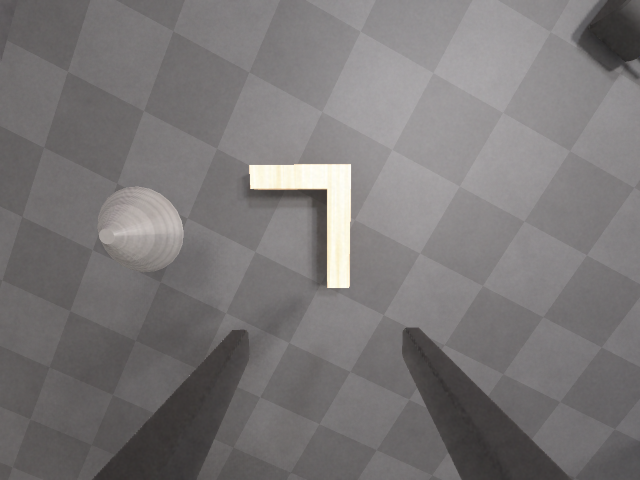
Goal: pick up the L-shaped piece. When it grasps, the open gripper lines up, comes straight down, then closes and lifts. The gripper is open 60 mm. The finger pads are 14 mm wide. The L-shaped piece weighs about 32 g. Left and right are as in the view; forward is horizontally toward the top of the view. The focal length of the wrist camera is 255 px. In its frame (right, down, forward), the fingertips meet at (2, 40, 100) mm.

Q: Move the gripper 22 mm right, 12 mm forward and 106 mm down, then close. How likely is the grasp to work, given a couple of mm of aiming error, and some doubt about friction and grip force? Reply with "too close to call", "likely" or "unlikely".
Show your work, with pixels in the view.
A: Open fingertips: (313, 254) and (389, 253)
Their height above the table: 2 mm
Way in: clear.
The fingers overlap it by 22 mm from their tips.
Width at the pads: 17 mm
Once gripped, the pads press on it head-on.
Weight: about 32 g
Center of mass: (320, 208), 38 mm horizontally from the middle of where it's gripped
The pads can hold that.
Answer: likely

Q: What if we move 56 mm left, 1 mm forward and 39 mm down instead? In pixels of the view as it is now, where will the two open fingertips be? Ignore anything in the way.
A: (166, 300) and (276, 298)

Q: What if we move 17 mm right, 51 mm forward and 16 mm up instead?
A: (282, 216) and (484, 212)

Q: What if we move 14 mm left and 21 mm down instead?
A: (233, 318) and (359, 316)

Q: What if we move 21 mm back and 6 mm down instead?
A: (255, 381) and (395, 379)

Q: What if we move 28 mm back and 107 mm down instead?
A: (287, 302) and (360, 301)

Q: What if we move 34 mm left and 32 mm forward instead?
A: (153, 264) and (313, 261)

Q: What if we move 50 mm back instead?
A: (254, 452) and (396, 452)

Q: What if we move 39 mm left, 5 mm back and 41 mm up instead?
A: (35, 459) and (287, 458)
